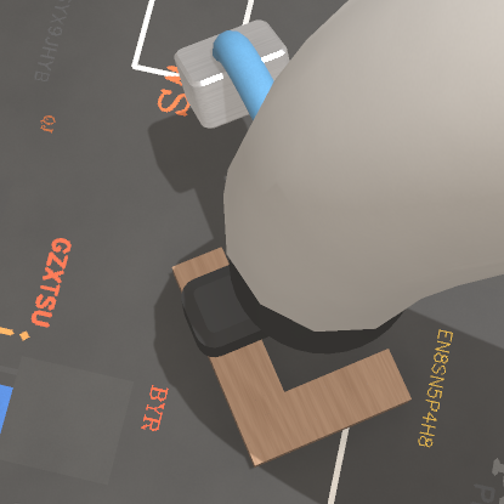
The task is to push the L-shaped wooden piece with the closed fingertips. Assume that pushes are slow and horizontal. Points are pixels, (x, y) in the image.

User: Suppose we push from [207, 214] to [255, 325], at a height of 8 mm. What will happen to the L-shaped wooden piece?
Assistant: It slides along with almost no turn.
